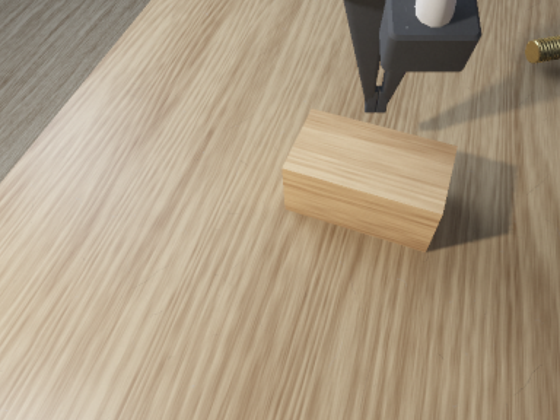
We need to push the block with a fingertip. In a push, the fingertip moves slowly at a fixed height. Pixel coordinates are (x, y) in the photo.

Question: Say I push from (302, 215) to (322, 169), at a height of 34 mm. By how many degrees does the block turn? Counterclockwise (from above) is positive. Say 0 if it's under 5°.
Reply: -18
